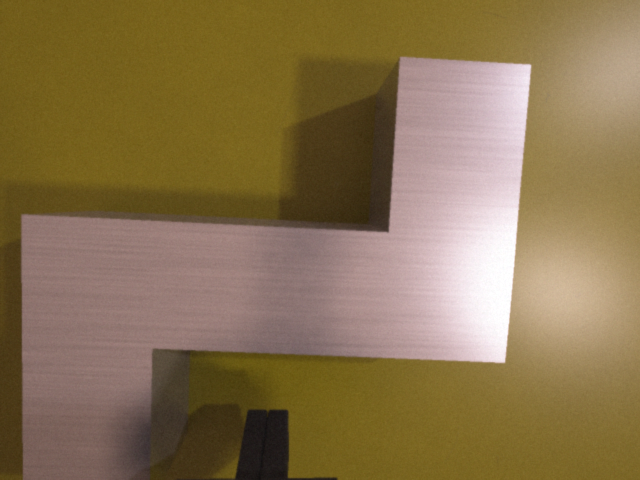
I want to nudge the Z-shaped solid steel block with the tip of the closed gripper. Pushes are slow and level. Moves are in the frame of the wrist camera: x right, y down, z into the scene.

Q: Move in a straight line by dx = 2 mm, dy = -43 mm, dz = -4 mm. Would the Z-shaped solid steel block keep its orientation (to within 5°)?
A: Yes.
